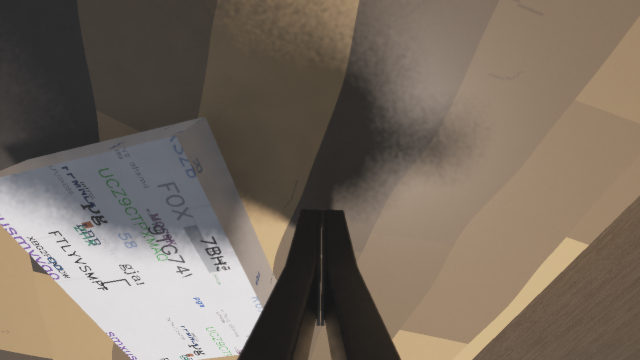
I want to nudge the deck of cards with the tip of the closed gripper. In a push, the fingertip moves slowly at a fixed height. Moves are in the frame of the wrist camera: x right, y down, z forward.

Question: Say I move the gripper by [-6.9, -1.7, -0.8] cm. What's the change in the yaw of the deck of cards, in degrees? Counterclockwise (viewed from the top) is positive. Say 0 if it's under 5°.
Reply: 38

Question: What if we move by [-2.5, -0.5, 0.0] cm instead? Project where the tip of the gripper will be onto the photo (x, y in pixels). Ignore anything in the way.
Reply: [248, 221]

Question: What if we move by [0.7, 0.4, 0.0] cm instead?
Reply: [341, 248]

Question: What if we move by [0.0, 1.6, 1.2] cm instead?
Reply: [321, 270]
